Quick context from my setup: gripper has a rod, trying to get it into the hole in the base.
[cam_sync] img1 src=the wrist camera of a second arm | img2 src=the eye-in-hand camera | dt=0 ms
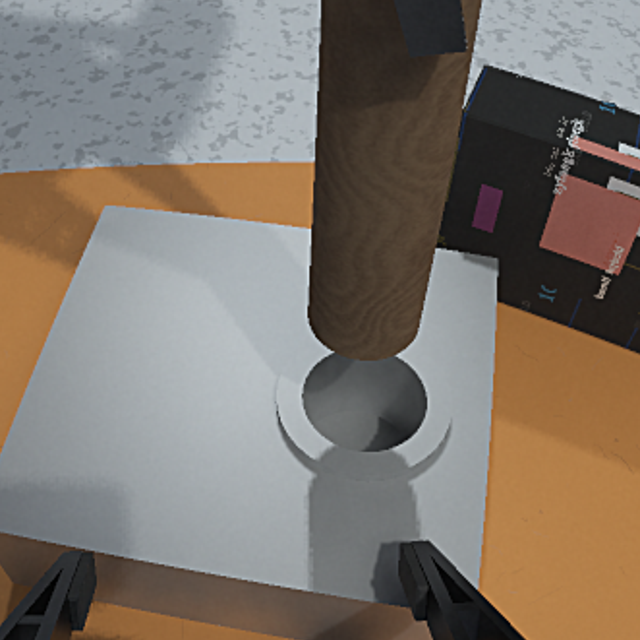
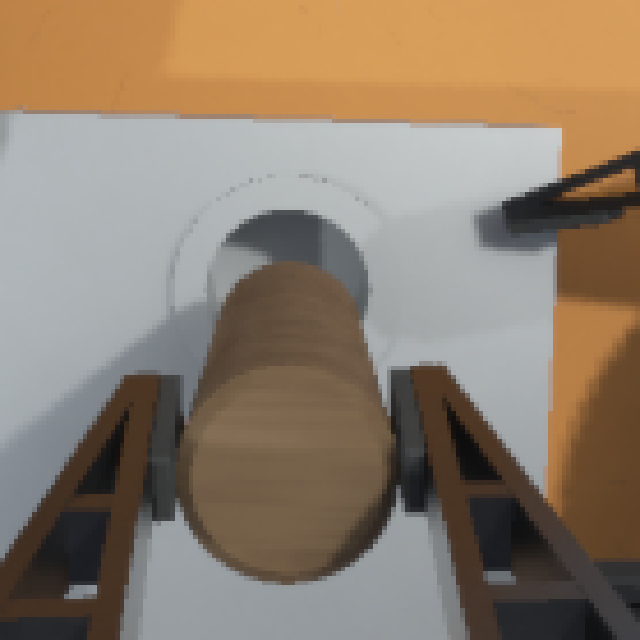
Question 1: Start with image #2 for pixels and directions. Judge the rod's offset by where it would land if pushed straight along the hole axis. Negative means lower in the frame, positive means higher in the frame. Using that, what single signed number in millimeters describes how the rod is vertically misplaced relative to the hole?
-2.5 mm
